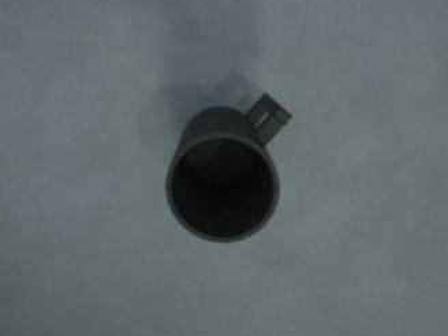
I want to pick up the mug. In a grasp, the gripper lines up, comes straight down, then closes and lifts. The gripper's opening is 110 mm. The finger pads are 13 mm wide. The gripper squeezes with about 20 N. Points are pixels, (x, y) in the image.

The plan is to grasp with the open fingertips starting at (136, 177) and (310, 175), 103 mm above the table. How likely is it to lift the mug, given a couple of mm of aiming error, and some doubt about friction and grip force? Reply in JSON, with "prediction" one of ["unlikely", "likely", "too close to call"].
{"prediction": "too close to call"}
